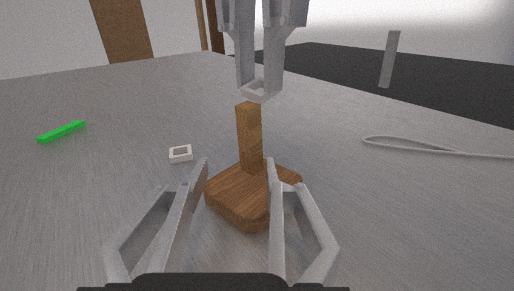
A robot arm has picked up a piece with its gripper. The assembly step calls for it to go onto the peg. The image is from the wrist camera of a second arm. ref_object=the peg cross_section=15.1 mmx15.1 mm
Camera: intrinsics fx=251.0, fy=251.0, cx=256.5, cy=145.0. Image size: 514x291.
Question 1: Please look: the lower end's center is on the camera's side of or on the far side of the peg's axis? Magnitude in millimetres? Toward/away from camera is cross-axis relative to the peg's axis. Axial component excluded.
Can't tell exactly from this view: somewhere between 10.0 mm to the far side and 20.0 mm to the far side. I'd look again from closer, or from another side.
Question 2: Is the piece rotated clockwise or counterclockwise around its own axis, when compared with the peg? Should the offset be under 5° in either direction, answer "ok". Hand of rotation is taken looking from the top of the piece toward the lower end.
ok
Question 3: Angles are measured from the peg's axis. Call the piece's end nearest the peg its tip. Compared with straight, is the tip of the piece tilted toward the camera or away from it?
The tip is tilted 12° away from the camera.
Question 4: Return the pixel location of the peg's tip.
(247, 104)
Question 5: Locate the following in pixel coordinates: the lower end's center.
(260, 93)
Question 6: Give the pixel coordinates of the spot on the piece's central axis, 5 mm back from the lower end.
(260, 88)
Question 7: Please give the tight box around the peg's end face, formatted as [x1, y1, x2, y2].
[234, 100, 260, 109]
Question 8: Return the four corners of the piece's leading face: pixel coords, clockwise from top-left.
(240, 95), (259, 83), (281, 91), (261, 104)
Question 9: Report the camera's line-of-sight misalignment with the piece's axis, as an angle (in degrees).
60°
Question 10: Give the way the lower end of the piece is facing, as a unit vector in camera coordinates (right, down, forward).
[0.09, 0.75, 0.66]
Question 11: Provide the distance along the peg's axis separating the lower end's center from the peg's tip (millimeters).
4.7 mm
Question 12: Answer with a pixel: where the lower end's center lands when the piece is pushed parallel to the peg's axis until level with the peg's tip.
(261, 99)
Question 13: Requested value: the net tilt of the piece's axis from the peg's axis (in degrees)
12°
